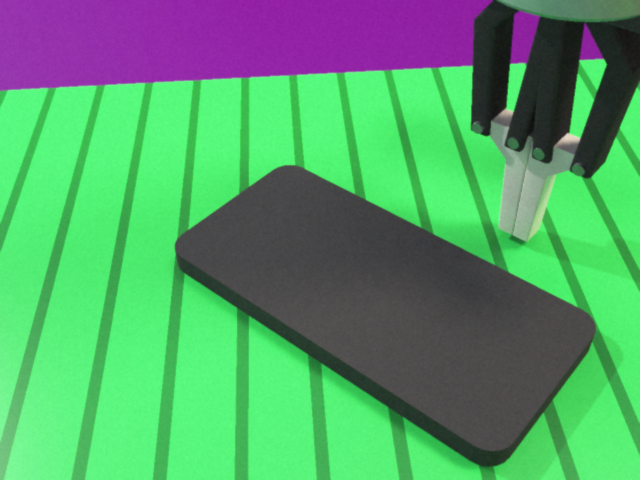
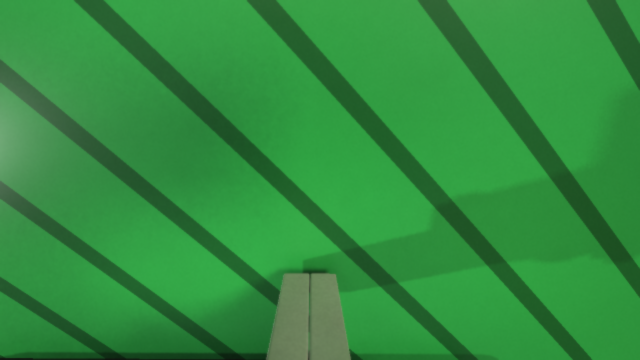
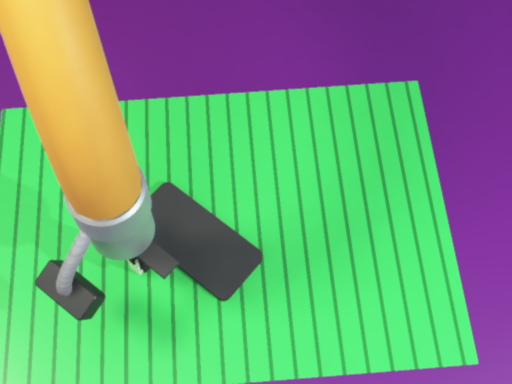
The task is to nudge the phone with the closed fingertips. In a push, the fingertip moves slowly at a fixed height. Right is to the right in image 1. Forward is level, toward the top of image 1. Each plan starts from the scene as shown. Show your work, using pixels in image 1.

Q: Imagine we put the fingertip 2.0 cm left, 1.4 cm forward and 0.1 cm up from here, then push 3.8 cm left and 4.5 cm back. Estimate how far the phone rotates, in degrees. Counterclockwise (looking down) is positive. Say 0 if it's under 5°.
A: Center of mass: [372, 289]
Path: [463, 205] to [376, 286]
The line of the push goes through the center of mass.
That leaves almost no lever to turn it.
Answer: 0

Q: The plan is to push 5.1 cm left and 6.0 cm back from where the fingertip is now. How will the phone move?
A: Center of mass: [372, 289]
Path: [518, 228] to [403, 347]
Looking along the push, its line passes 2.5 cm left of the center of mass.
Pushing on the left turns it clockwise.
Answer: It slides, and turns clockwise by about 30° (seen from above).

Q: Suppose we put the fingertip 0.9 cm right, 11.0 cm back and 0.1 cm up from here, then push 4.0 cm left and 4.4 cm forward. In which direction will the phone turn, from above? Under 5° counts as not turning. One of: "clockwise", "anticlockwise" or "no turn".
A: Center of mass: [372, 289]
Path: [620, 476] to [463, 359]
Looking along the push, its line passes 0.1 cm left of the center of mass.
That leaves almost no lever to turn it.
Answer: no turn
